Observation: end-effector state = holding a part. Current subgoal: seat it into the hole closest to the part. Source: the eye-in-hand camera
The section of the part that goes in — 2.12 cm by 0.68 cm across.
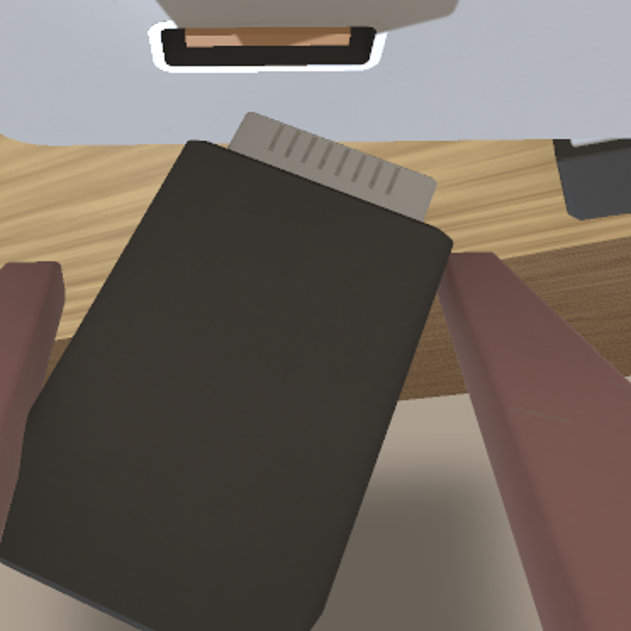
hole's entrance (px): (268, 47)
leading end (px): (337, 161)
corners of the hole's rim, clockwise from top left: (158, 27), (377, 26), (368, 64), (165, 66)
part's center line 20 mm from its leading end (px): (264, 319)
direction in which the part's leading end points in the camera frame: [0.38, -0.79, 0.48]
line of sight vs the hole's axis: 58 degrees
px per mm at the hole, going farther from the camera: 5.2
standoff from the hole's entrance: 10 mm
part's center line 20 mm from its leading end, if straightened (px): (348, 347)
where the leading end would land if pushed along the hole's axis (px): (332, 75)

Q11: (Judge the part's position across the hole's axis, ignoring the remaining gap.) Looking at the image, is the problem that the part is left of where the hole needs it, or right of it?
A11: It's right of it.

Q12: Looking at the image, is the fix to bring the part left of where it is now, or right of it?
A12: The fix is to bring it left.

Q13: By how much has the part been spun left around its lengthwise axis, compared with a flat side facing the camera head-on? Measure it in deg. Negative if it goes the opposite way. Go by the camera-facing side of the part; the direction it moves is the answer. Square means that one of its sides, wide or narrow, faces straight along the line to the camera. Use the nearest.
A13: 8

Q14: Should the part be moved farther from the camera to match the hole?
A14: No

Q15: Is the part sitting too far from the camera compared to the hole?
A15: Yes

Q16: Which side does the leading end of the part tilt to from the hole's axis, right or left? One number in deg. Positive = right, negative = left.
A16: 24

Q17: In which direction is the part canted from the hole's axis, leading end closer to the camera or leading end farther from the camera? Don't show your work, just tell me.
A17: farther
